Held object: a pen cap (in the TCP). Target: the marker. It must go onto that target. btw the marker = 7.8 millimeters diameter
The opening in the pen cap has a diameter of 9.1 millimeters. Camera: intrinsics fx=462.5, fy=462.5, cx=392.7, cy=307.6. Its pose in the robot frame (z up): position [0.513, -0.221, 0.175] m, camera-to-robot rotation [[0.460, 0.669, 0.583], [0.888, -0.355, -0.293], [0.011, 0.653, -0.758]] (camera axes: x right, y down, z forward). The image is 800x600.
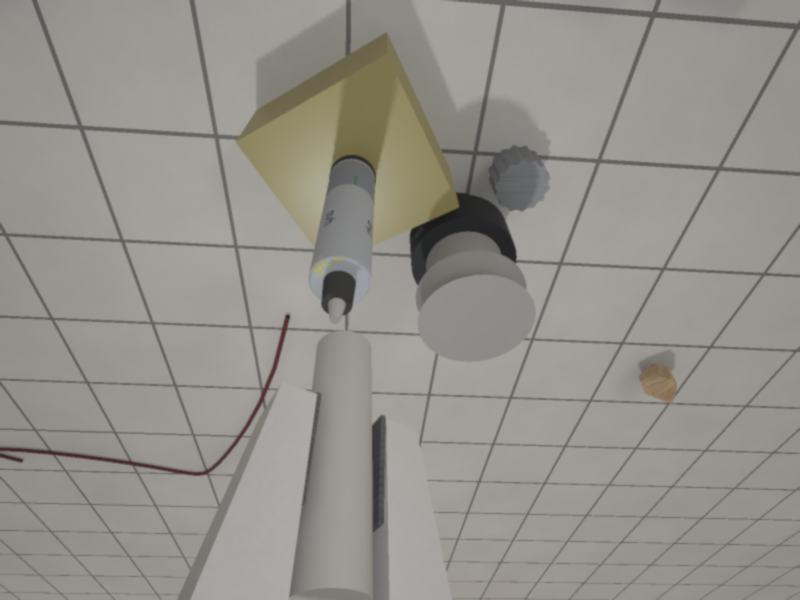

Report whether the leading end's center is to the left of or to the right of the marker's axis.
right

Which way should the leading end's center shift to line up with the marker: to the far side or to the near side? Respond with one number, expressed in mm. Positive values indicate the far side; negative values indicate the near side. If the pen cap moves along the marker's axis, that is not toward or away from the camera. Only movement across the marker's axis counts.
-0.9

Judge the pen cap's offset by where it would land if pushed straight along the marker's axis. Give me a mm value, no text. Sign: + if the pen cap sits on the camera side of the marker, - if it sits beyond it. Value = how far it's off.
-0.9

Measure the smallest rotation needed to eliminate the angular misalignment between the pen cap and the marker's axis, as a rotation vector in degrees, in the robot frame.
[1, -1, 0]

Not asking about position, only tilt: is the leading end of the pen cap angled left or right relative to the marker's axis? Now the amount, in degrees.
left, 2°

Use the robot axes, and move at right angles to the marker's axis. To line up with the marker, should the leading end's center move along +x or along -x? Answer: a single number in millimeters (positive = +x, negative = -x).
-2.3

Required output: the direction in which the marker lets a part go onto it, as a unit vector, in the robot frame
[0.00, 0.00, -1.00]
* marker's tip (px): [334, 320]
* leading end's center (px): [344, 349]
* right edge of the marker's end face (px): [340, 320]
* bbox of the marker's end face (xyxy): [329, 316, 340, 324]
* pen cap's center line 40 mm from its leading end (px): [332, 557]
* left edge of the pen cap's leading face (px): [316, 346]
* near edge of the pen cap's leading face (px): [346, 329]
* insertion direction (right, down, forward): [-0.01, -0.65, 0.76]
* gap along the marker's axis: 7.4 mm
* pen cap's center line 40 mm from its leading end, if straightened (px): [324, 555]
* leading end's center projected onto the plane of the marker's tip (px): [346, 324]
